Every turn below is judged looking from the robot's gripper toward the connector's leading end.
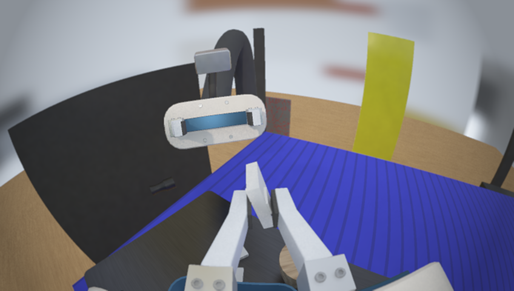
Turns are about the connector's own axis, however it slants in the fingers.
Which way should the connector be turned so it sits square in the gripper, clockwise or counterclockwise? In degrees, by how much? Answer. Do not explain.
Clockwise, 17°
